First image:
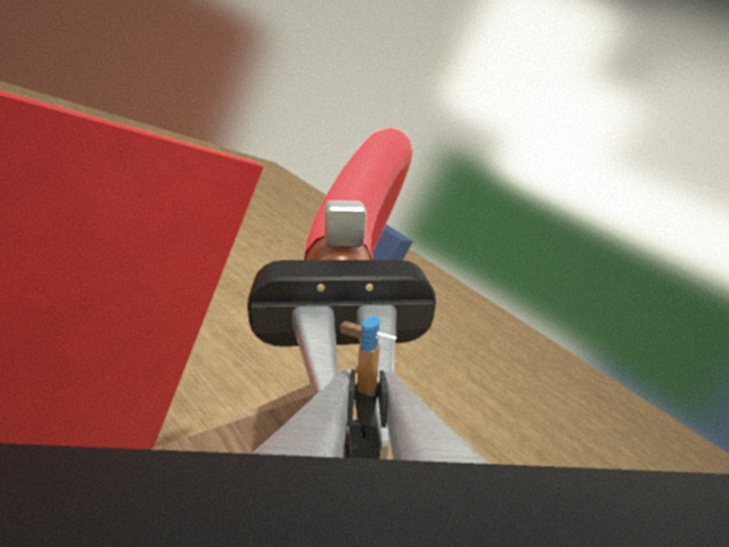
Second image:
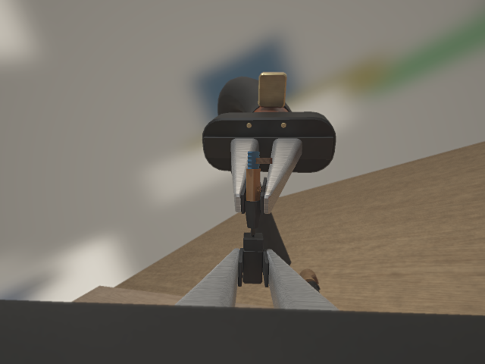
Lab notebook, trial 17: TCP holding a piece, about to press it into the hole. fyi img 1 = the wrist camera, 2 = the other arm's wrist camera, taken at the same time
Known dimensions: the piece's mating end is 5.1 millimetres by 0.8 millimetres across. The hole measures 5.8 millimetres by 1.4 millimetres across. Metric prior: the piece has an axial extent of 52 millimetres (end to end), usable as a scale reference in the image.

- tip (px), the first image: (364, 428)
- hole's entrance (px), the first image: (364, 433)
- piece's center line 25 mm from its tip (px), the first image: (367, 380)
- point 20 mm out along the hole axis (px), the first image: (365, 395)
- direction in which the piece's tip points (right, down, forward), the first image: [-0.05, 0.93, 0.37]
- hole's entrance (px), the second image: (253, 235)
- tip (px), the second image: (252, 235)
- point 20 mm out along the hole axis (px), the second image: (253, 204)
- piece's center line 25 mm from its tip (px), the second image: (253, 195)
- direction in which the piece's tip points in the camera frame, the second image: [-0.01, 1.00, 0.07]
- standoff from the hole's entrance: 1.0 mm
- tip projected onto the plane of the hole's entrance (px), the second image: (252, 236)
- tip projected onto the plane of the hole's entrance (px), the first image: (364, 430)
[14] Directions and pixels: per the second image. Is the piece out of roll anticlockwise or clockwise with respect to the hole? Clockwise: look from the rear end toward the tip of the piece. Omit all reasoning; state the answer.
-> clockwise
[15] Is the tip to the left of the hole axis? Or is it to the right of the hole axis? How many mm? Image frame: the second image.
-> left, 0.3 mm
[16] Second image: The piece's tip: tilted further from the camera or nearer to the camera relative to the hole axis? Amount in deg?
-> further, 0.5°
